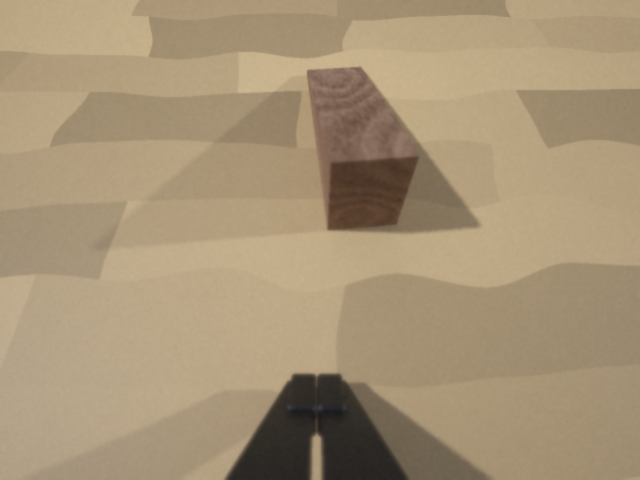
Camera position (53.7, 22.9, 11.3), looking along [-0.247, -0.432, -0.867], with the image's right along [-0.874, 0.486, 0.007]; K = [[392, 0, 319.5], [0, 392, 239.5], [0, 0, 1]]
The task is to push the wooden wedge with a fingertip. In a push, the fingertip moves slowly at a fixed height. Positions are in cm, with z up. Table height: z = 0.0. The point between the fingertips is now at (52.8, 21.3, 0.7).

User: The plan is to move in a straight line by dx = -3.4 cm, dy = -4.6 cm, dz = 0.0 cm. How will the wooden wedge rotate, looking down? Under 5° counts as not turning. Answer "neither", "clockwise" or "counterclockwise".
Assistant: neither

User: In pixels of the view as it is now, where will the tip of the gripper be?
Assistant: (339, 206)
